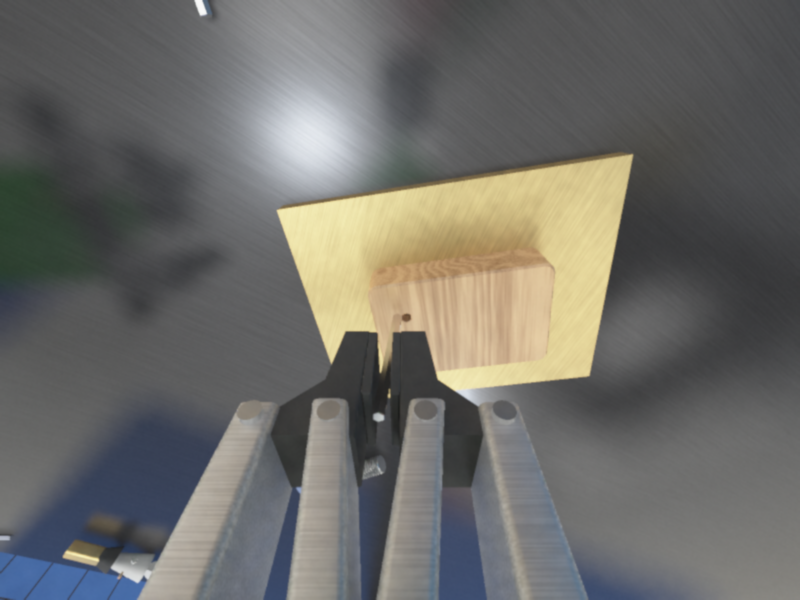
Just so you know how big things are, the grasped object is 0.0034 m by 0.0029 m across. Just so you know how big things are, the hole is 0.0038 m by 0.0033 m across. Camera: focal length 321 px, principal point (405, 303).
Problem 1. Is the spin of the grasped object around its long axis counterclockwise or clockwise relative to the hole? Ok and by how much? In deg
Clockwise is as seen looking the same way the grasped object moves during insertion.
Hard to tell from this view: probably between 16° clockwise and 14° counterclockwise. I'd look again from closer, or from another side.
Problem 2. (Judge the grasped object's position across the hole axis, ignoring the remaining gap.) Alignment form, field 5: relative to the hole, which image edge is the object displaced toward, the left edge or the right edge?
Left edge
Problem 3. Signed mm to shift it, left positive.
-3.1 mm
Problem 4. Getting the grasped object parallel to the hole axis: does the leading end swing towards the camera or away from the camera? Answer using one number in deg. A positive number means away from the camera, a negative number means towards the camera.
0
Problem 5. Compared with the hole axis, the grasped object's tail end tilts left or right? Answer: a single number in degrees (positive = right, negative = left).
-5
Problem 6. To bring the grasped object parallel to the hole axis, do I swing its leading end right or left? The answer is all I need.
Left
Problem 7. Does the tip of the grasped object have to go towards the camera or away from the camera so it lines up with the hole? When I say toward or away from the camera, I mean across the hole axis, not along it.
Away
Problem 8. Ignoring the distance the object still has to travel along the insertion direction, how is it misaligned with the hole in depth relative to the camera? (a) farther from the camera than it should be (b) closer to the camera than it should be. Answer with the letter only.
b
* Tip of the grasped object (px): (397, 317)
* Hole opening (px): (406, 317)
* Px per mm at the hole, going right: 2.8
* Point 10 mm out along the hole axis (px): (406, 334)
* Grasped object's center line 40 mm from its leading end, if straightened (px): (394, 410)
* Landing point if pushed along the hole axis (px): (397, 313)
